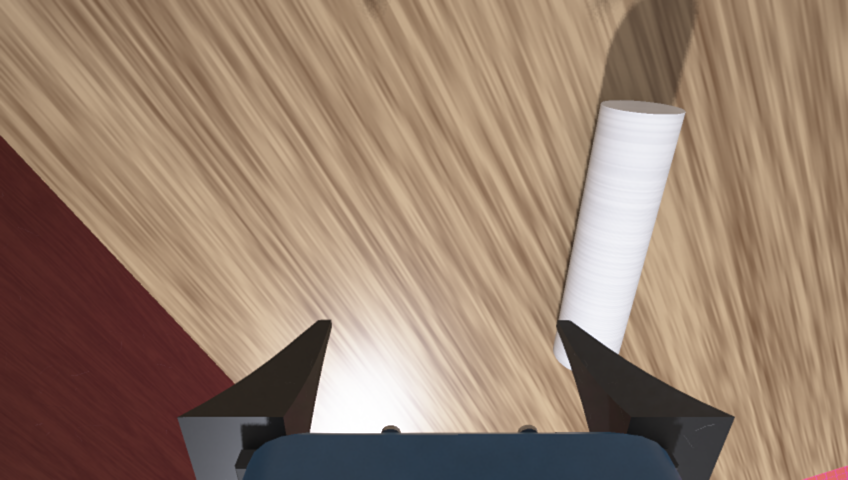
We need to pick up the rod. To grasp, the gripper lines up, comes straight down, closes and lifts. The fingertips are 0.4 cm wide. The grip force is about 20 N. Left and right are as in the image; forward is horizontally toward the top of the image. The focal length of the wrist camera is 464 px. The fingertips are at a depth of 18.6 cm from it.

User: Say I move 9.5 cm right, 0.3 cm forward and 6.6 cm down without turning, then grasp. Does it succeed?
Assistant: Yes

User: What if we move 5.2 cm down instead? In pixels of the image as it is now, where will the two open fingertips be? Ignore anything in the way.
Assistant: (349, 260) and (529, 260)

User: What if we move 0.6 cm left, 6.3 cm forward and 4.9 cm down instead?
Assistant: (323, 136) and (530, 137)
